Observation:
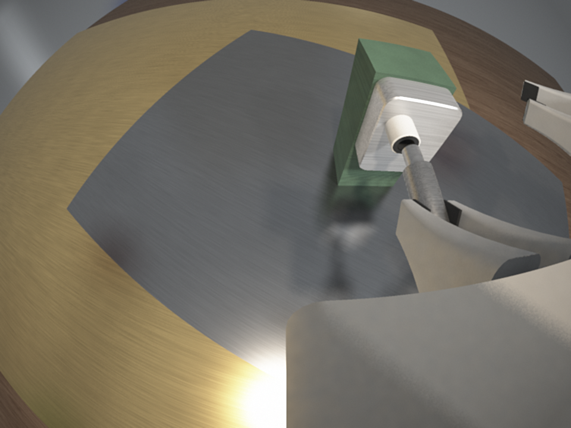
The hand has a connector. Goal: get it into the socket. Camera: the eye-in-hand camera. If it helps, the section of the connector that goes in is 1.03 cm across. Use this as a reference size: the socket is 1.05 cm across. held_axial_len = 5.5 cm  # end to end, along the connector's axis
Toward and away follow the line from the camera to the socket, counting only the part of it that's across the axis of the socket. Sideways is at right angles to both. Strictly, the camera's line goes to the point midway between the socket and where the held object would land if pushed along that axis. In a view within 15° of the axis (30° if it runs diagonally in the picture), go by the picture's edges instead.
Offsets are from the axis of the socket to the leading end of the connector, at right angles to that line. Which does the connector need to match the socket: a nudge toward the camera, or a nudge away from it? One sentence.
It needs a nudge away from the camera.
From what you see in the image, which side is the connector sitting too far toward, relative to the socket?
The right
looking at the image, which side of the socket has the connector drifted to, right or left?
right
